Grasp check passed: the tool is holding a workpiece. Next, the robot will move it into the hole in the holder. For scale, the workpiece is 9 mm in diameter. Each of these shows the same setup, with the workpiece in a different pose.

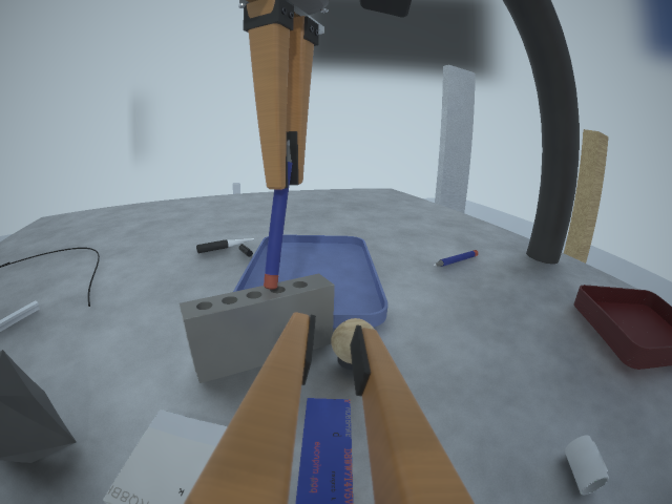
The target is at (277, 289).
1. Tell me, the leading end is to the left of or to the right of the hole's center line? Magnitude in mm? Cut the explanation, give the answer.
5 mm left
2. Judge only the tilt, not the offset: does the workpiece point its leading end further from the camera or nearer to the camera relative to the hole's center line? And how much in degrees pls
12° nearer
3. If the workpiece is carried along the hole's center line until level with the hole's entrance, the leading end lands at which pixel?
(270, 289)

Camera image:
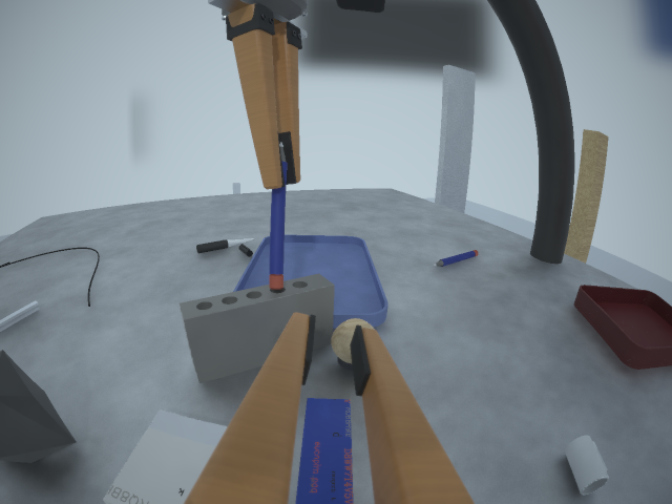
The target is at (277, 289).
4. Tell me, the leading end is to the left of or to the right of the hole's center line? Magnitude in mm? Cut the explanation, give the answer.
1 mm left
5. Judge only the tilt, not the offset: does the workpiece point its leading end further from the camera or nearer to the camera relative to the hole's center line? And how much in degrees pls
20° nearer
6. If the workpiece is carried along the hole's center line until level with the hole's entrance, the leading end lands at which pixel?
(276, 292)

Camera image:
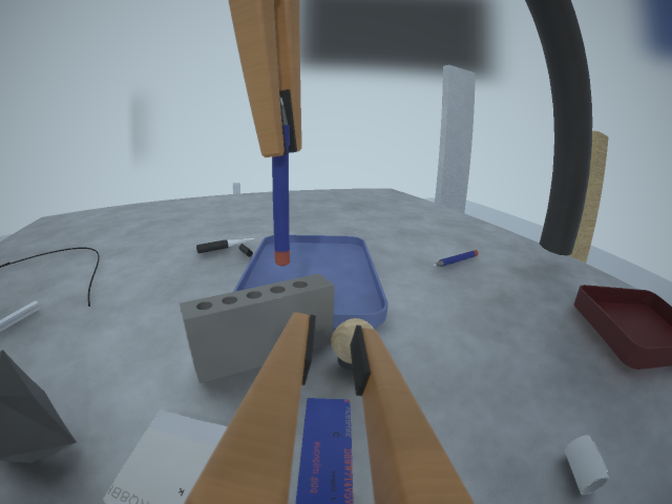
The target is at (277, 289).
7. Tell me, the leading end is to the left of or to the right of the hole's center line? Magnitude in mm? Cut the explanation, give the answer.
4 mm right
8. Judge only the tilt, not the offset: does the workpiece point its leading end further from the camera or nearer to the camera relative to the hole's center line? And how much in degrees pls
5° further
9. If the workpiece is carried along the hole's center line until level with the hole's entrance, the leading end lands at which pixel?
(283, 294)

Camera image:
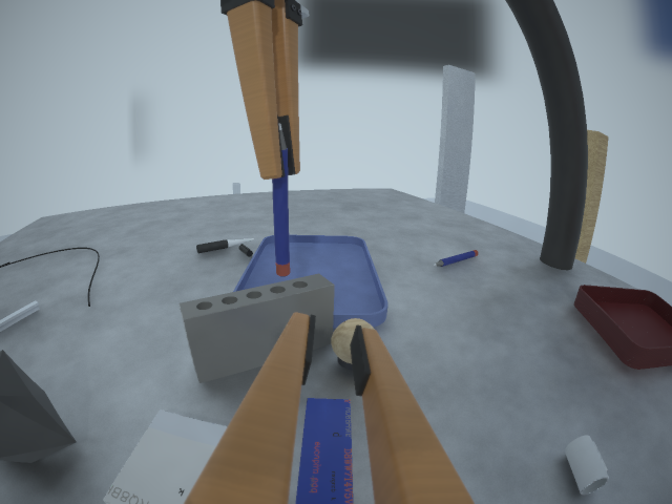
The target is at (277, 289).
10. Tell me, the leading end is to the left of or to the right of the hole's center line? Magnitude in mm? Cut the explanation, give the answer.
4 mm right
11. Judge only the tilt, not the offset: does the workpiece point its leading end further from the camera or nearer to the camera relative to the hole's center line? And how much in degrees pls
8° further
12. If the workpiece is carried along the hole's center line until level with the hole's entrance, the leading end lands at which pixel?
(283, 285)

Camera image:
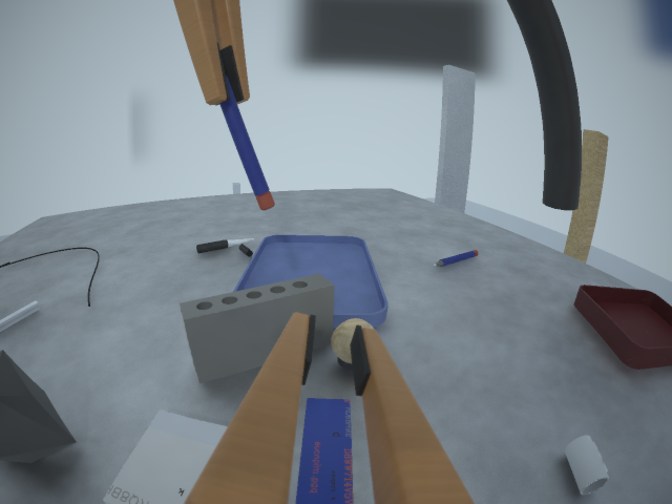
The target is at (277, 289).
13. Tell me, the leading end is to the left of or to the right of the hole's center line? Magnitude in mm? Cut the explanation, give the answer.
4 mm left
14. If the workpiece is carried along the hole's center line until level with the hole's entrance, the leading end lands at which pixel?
(271, 291)

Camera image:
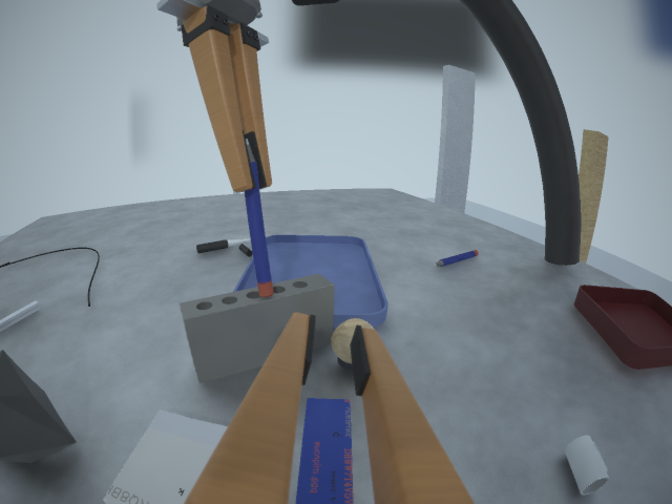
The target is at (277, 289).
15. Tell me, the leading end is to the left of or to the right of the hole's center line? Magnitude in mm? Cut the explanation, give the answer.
7 mm left
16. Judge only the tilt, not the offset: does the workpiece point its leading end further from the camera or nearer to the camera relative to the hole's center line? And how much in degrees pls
9° nearer
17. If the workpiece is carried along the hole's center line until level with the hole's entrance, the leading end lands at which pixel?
(266, 296)

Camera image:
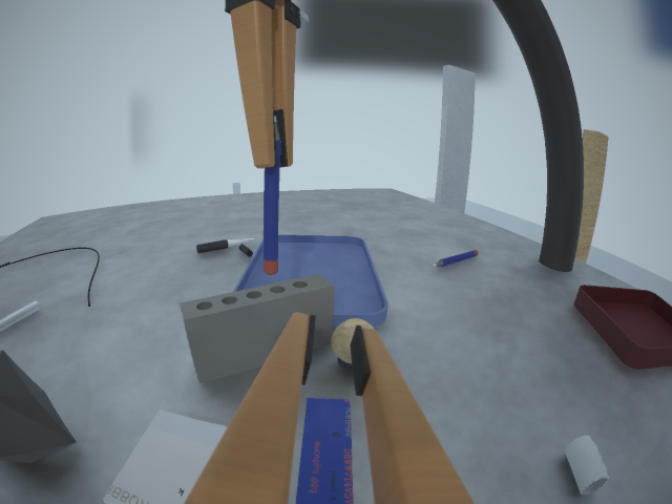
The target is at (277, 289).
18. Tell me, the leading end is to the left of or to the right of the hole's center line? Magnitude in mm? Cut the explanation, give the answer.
4 mm left
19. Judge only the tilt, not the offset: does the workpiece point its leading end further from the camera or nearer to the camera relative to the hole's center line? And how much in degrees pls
4° nearer
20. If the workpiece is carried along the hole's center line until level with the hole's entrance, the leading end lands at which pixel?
(271, 290)

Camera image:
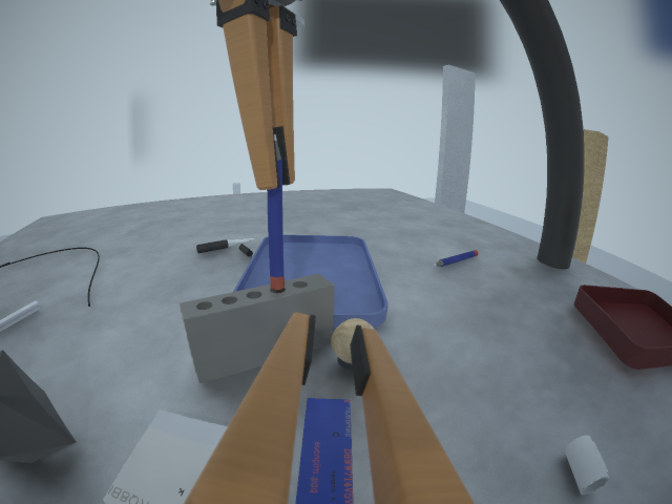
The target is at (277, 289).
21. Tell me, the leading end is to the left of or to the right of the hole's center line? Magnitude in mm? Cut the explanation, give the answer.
0 mm
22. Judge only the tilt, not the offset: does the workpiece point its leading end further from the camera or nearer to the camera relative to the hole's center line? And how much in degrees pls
0°
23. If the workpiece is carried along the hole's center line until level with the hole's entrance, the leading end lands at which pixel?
(277, 289)
